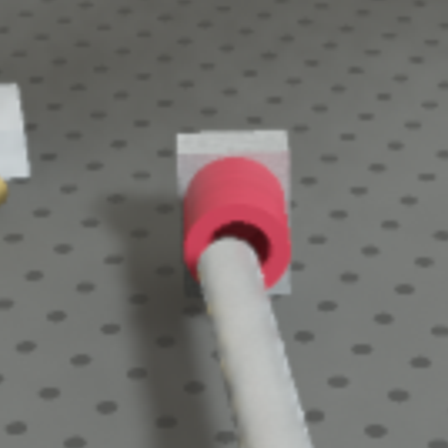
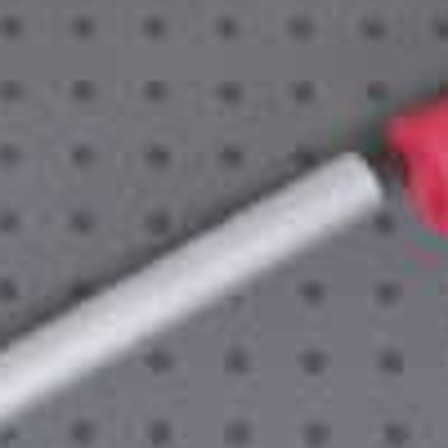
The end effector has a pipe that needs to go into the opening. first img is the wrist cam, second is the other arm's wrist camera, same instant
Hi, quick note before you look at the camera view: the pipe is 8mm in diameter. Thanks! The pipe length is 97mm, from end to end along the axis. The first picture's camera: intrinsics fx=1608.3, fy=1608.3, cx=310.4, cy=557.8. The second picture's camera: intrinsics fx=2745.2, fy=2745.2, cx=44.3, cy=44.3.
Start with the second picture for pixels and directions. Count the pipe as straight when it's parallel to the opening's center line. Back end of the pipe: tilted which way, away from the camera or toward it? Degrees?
Toward the camera, 2°
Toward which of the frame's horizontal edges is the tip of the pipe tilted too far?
Toward the top edge
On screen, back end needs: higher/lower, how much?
Higher, 5°
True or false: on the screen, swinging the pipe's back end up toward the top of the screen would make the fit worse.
False
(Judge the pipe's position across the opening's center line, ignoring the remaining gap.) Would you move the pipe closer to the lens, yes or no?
No
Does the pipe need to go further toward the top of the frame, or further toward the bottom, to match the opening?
Further toward the bottom
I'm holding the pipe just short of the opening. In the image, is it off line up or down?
up
